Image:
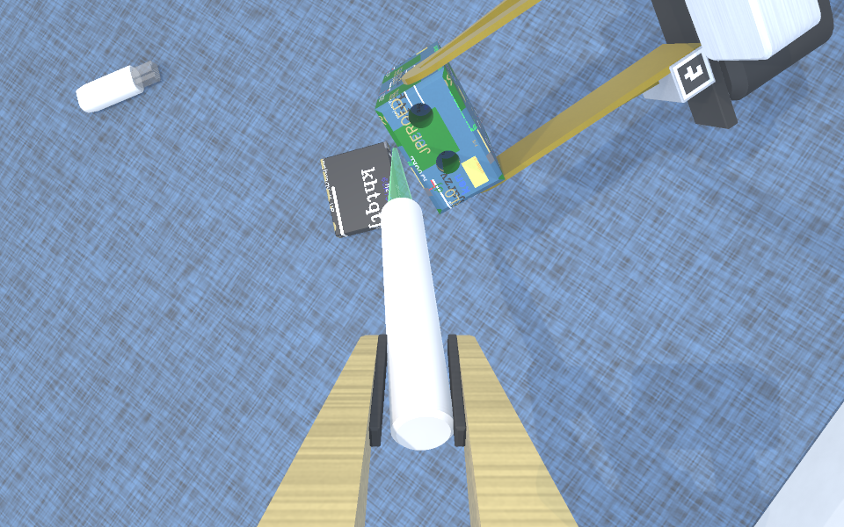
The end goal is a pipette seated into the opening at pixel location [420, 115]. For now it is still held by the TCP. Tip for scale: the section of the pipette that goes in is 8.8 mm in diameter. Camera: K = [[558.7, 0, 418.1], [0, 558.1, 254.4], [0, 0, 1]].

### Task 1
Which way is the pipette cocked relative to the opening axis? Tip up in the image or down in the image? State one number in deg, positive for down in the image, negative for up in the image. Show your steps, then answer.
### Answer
Tip at (394, 149)
50 mm back along its center line: (402, 226)
If it were straight, that would be at (388, 202)
The difference has a component of 25.2 px down in the image
At about 3.19 px/mm, that's 25.2 / 3.19 = 7.9 mm
Its rear end leans asin(7.9 / 50) = 9° that way, so its tip points up in the image
Answer: -9

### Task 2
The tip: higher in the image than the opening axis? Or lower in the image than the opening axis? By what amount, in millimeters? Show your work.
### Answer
Tip at (394, 149), opening at (420, 115)
Gap along the axis ≈ 11.4 mm
Pushed straight in, it lands at (396, 140)
Its miss has a component of 25.0 px down in the image
Scale that way ≈ 2.62 px/mm
Offset = 25.0 / 2.62 = 9.5 mm
Answer: 9.5 mm lower

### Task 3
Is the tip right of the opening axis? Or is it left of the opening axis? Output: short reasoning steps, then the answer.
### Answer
Tip at (394, 149), opening at (420, 115)
Gap along the axis ≈ 11.4 mm
Pushed straight in, it lands at (396, 140)
Its miss has a component of 25.0 px left
Scale that way ≈ 2.65 px/mm
Offset = 25.0 / 2.65 = 9.4 mm
Answer: Left

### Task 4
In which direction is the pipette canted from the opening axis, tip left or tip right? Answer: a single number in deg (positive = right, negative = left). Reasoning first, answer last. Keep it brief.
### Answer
Tip at (394, 149)
50 mm back along its center line: (402, 226)
If it were straight, that would be at (388, 202)
The difference has a component of 13.4 px right
At about 3.47 px/mm, that's 13.4 / 3.47 = 3.9 mm
Its rear end leans asin(3.9 / 50) = 4° that way, so its tip points left
Answer: -4
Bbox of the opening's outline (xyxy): [408, 103, 433, 128]
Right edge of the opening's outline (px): (433, 115)
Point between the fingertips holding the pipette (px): (417, 342)
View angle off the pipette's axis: 26 degrees
